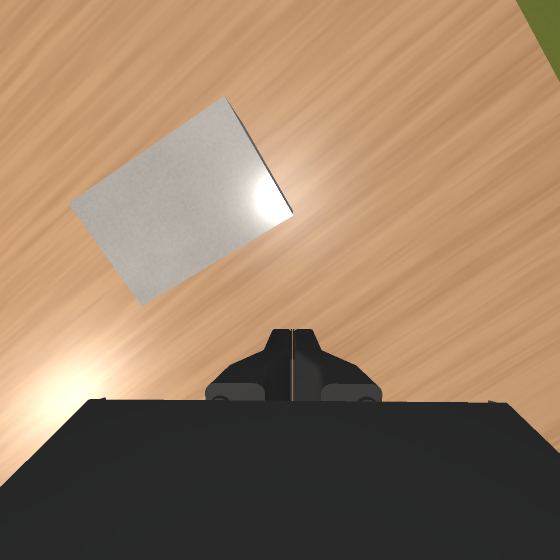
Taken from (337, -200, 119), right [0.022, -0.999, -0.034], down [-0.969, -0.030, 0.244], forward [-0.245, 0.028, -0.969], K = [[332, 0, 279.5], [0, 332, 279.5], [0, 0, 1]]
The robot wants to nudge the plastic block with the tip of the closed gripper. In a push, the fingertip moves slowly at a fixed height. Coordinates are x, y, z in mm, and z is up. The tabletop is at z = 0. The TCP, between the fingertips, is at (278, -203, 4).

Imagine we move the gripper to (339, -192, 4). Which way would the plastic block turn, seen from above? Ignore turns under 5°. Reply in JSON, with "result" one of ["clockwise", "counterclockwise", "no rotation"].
{"result": "counterclockwise"}

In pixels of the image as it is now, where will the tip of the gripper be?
(267, 188)
